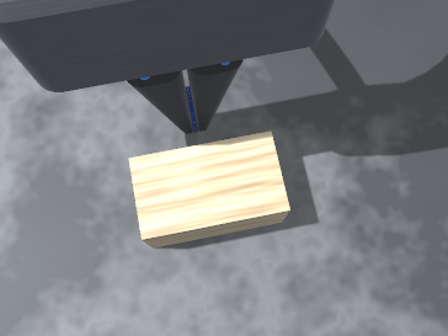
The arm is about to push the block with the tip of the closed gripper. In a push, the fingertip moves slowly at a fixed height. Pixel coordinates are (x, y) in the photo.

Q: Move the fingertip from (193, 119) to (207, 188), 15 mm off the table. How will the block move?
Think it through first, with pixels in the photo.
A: In the photo, it goes mostly down.
The center of mass is at (209, 192).
The push's line passes through the center of mass.
Pushing down, through the center of mass, slides it with almost no turn.
Answer: It slides along with almost no turn.
